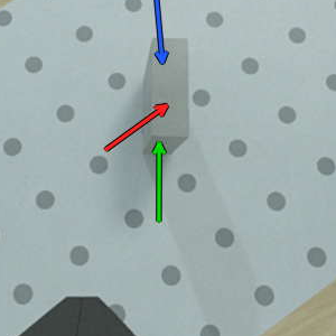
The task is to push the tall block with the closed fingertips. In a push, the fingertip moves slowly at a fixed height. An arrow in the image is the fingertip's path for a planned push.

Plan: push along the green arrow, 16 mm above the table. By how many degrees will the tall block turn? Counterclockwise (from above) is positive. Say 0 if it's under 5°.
0
